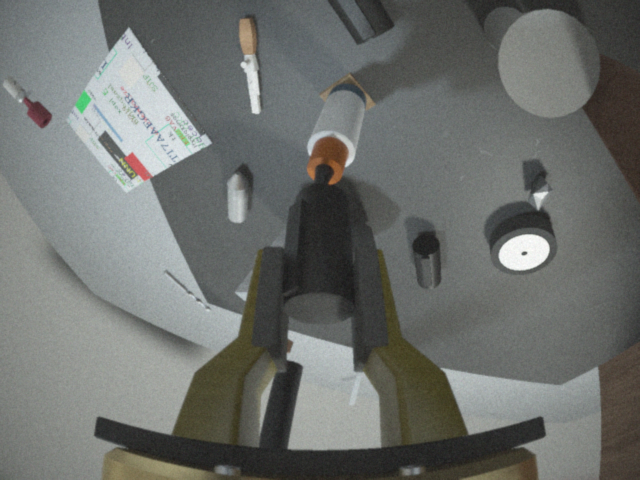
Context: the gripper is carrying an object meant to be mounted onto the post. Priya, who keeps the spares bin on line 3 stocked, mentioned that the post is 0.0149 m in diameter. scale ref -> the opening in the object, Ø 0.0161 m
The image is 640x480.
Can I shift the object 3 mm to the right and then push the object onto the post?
Not yet. That move goes the wrong way. Tilt the object's tail end 10 degrees to the left and 6 degrees away from the viewer, pivoting on its leading end. Move the object 3 mm to the left. Then push it straight on.

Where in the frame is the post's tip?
(319, 186)

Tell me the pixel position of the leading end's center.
(322, 203)

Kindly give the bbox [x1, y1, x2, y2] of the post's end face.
[313, 181, 325, 190]

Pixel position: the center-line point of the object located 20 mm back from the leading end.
(321, 250)

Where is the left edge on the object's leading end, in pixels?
(295, 199)

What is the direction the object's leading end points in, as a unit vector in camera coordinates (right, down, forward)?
[0.02, -0.77, 0.63]

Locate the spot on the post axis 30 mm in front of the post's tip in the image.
(298, 255)

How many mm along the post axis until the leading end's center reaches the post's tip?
7 mm

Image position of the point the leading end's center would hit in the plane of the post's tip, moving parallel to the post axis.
(326, 188)

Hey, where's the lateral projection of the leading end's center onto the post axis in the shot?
(315, 201)

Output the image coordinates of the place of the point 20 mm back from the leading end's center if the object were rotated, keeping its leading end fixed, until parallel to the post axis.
(308, 251)
